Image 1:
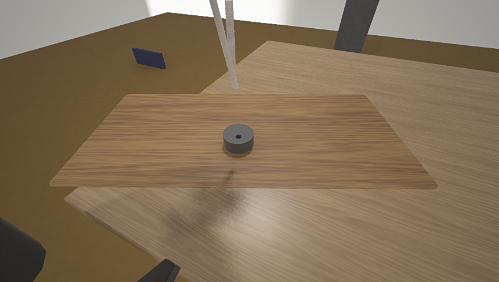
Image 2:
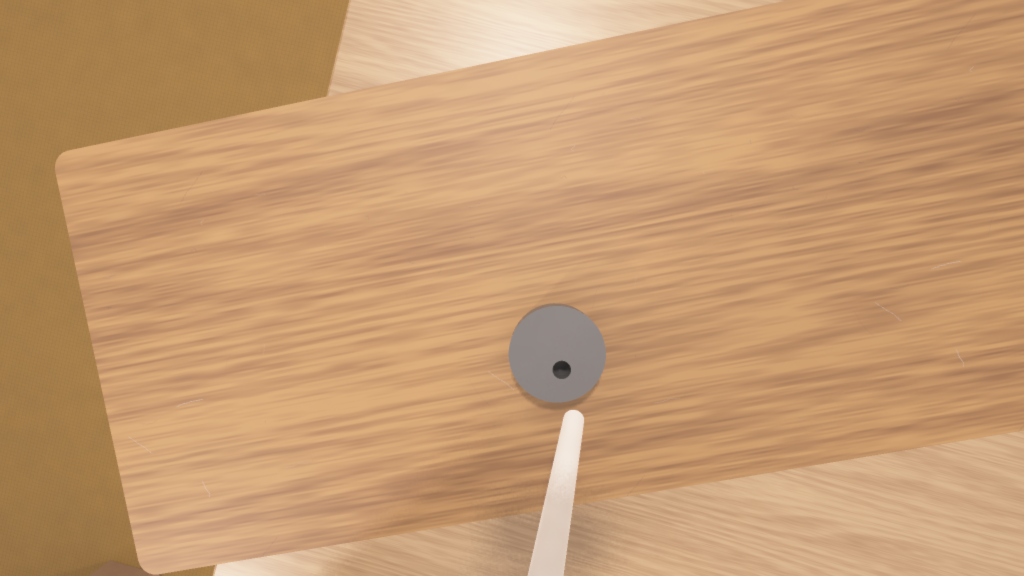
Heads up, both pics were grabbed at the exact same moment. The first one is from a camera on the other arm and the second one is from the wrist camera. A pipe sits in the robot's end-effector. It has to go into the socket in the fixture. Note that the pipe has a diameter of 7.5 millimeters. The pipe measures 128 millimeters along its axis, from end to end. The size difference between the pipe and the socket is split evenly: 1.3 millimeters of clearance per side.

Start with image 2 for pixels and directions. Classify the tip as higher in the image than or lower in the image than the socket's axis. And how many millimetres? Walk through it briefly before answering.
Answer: Tip at (573, 419), socket at (561, 369)
Gap along the axis ≈ 89.7 mm
Pushed straight in, it lands at (560, 371)
Its miss has a component of 1.2 px down in the image
Scale that way ≈ 1.85 px/mm
Offset = 1.2 / 1.85 = 0.6 mm
Final answer: 0.6 mm lower

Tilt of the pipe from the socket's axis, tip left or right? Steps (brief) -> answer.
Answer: Tip at (573, 419)
50 mm back along its center line: (559, 496)
If it were straight, that would be at (588, 473)
The difference has a component of 27.9 px left
At about 3.71 px/mm, that's 27.9 / 3.71 = 7.5 mm
Its back end leans asin(7.5 / 50) = 9° that way, so its tip points right
Final answer: right

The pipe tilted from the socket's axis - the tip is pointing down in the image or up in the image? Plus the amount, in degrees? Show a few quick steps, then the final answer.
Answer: Tip at (573, 419)
50 mm back along its center line: (559, 496)
If it were straight, that would be at (588, 473)
The difference has a component of 25.0 px down in the image
At about 3.64 px/mm, that's 25.0 / 3.64 = 6.9 mm
Its back end leans asin(6.9 / 50) = 8° that way, so its tip points up in the image
Final answer: 8° up

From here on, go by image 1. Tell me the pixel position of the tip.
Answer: (235, 87)

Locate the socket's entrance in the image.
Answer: (238, 136)

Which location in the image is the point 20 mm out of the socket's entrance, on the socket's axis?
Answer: (238, 127)

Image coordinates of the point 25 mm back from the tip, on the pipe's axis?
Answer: (231, 70)

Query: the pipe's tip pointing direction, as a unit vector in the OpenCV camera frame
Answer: [0.18, 0.65, 0.74]

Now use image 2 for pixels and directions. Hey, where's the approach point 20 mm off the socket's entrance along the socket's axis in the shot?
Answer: (563, 377)

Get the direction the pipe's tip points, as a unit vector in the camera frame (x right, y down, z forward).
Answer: [0.19, -0.17, 0.97]

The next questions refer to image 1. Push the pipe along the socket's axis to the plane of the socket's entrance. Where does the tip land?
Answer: (238, 136)

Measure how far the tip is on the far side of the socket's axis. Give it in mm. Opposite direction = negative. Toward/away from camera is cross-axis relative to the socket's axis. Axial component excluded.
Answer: -0.5
